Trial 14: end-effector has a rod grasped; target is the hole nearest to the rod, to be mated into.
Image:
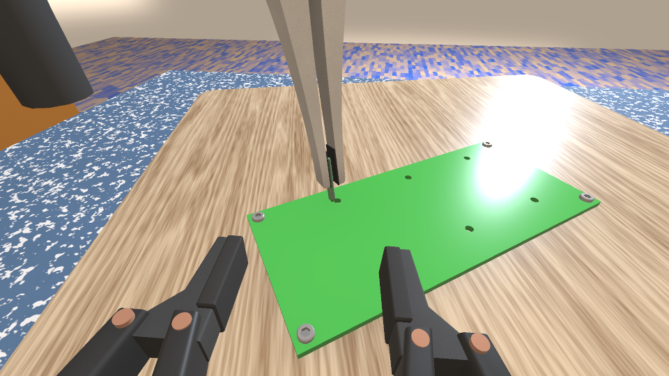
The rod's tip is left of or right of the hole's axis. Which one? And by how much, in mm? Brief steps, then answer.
Leading end at (332, 201), hole at (337, 200)
Gap along the axis ≈ 0.3 mm
Pushed straight in, it lands at (332, 201)
Its miss has a component of 4.9 px left
Scale that way ≈ 1.68 px/mm
Offset = 4.9 / 1.68 = 2.9 mm
So: left, 2.9 mm

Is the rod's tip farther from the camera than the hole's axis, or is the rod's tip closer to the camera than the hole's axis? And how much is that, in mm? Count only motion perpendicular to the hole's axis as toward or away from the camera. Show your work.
Leading end at (332, 201), hole at (337, 200)
Gap along the axis ≈ 0.3 mm
Pushed straight in, it lands at (332, 201)
Its miss has a component of 1.2 px closer to the camera
Scale that way ≈ 1.09 px/mm
Offset = 1.2 / 1.09 = 1.1 mm
So: closer, 1.1 mm

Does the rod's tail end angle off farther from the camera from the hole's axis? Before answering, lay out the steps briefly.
If it were straight, the rod would be seen about 49° from end-on
It's seen about 61° from end-on
Its tail end leans 61 - 49 = 12° farther from the camera, so its leading end points closer to the camera
So: yes
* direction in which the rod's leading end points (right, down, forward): [0.12, 0.89, 0.45]
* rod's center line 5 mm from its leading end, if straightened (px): (332, 195)
